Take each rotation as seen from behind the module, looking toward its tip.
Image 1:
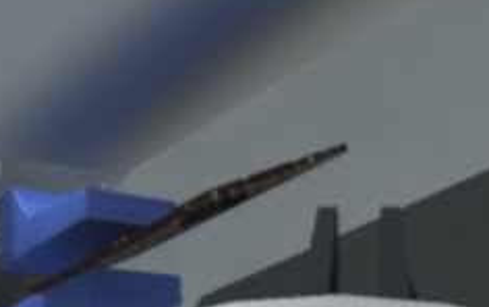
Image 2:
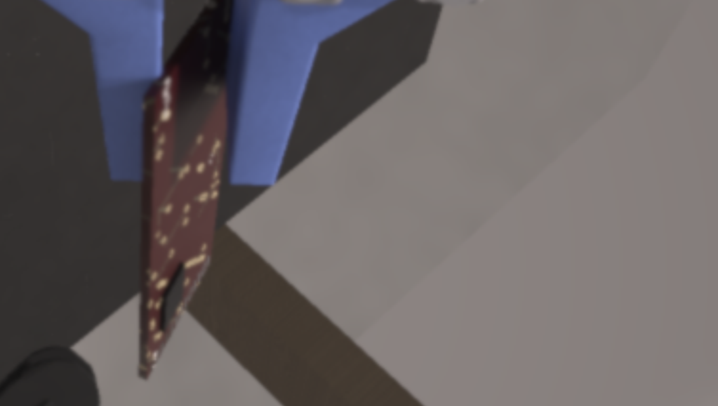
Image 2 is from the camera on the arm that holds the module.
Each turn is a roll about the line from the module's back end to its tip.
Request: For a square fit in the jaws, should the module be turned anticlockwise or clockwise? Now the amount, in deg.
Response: Anticlockwise, 24°
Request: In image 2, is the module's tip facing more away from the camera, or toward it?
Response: Away
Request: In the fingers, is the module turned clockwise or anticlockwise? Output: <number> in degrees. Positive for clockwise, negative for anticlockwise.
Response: +24
